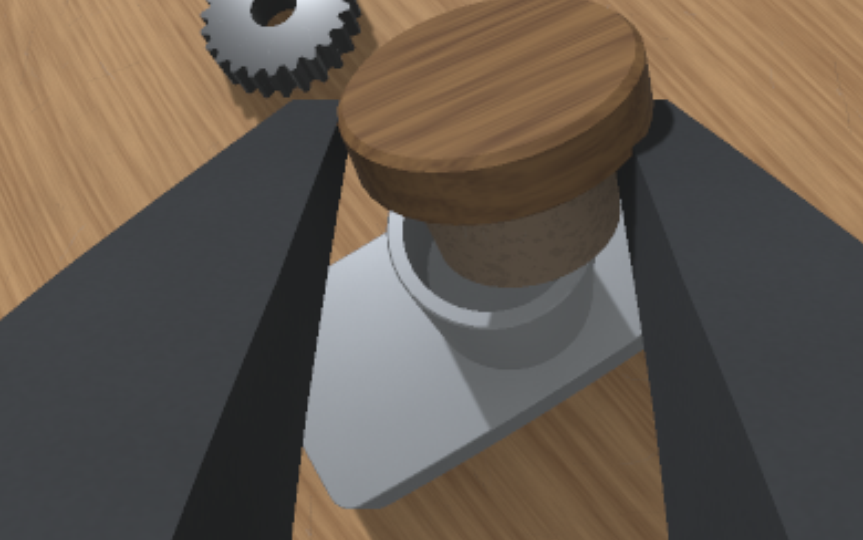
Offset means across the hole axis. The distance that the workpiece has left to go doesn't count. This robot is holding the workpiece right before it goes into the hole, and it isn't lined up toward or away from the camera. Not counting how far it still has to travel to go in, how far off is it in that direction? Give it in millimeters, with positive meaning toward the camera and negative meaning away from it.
+6.7 mm
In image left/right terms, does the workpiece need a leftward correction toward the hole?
Yes
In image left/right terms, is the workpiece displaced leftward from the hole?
No
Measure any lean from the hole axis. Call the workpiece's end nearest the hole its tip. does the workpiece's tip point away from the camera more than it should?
no
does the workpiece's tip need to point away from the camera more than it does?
yes
